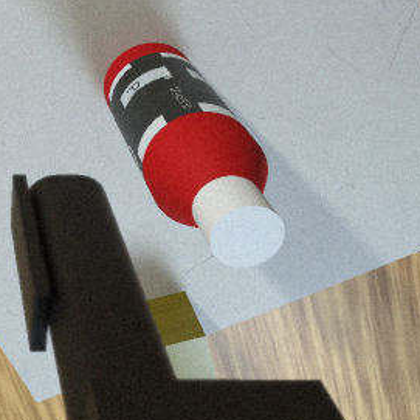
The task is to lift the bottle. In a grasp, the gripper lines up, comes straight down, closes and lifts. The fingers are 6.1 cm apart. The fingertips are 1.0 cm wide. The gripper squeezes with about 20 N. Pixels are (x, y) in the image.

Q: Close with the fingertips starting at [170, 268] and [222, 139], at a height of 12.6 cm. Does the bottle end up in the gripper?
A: No.
